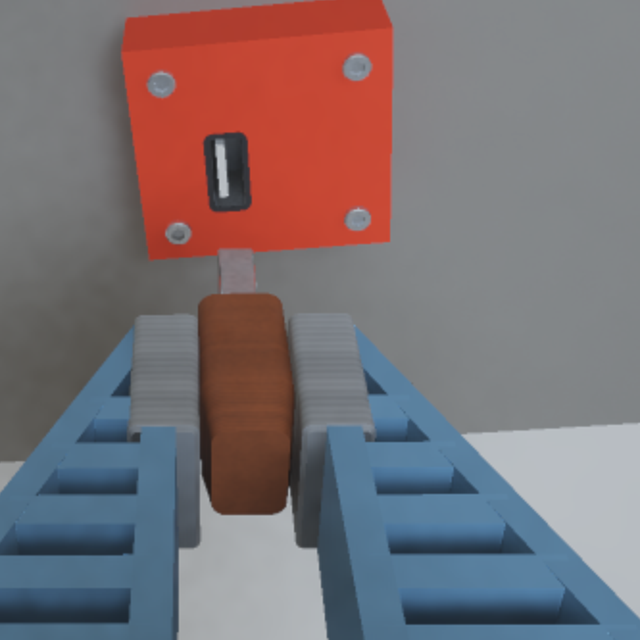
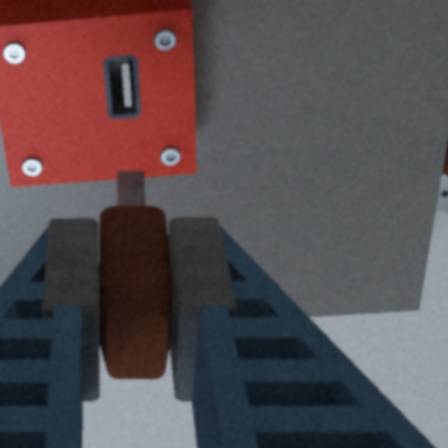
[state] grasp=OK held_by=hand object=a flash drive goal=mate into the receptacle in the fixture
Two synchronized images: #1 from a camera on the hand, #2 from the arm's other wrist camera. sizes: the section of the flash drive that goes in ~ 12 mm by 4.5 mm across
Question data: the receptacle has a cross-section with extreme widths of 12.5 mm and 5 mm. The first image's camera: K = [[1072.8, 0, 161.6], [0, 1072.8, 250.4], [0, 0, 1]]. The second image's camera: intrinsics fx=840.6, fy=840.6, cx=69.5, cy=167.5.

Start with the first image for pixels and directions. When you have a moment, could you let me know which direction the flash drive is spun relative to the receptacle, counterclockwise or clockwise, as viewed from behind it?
Clockwise

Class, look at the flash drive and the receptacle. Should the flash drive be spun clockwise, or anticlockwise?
anticlockwise

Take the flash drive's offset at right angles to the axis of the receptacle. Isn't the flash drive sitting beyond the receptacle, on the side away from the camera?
No

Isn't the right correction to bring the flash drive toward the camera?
No
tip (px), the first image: [234, 285]
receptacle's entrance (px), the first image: [227, 173]
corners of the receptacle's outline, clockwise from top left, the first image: [209, 140], [240, 137], [245, 204], [215, 207]
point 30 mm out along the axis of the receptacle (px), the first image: [234, 280]
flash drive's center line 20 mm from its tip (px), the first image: [242, 384]
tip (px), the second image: [129, 199]
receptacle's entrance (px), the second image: [122, 87]
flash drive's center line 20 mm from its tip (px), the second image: [133, 277]
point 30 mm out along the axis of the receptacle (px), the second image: [127, 170]
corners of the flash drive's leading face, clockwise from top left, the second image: [116, 169], [143, 169], [142, 227], [116, 227]
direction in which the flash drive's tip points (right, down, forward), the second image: [0.03, -0.55, 0.83]
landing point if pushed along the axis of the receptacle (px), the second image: [123, 99]
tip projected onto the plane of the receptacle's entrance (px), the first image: [226, 158]

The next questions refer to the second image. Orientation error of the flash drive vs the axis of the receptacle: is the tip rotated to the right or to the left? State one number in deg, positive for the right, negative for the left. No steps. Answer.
1
